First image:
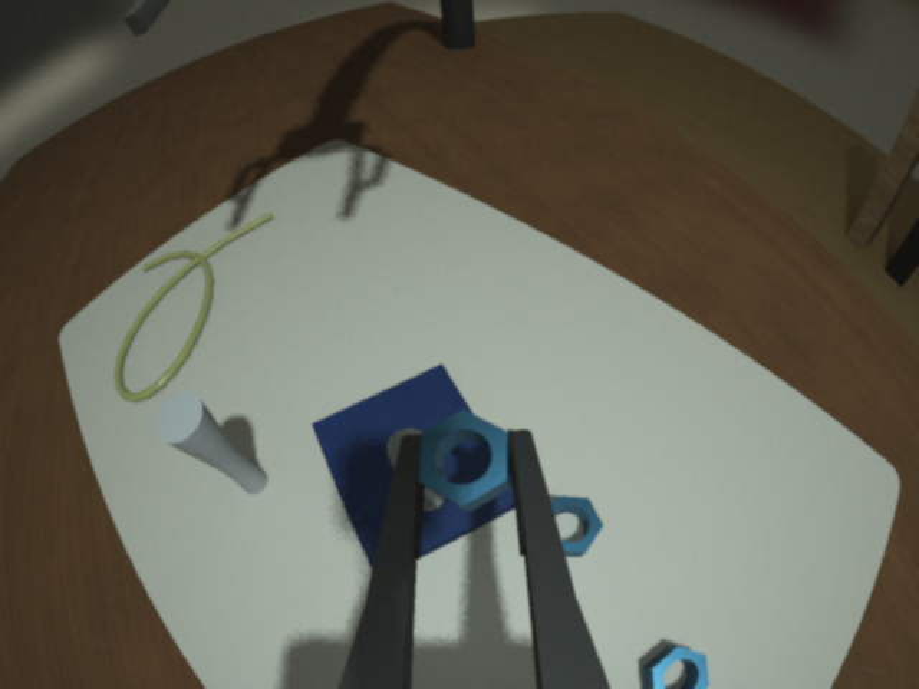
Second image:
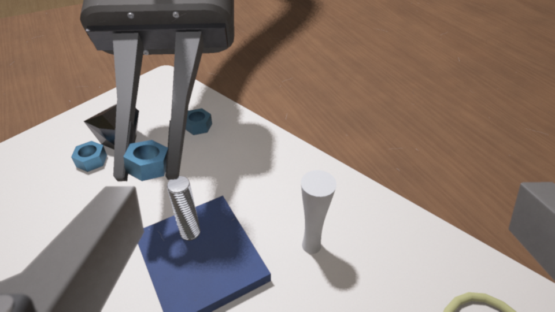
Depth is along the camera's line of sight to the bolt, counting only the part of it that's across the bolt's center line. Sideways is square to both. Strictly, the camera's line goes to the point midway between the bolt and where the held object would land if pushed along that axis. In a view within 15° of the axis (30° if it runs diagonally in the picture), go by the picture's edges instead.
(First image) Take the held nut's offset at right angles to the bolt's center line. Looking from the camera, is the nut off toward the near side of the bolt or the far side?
Near side
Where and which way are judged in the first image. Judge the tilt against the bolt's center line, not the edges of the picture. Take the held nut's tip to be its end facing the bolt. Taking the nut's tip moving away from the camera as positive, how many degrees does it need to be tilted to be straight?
-5°
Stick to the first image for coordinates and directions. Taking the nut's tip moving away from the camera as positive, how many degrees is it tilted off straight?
5°
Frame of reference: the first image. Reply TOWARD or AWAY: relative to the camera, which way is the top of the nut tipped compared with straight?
TOWARD
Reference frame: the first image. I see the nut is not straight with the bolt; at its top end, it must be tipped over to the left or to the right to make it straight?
It must be tipped to the right.
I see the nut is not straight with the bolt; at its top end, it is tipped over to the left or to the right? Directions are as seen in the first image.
It is tipped to the left.
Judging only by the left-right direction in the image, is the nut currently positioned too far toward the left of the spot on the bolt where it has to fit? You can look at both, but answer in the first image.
No
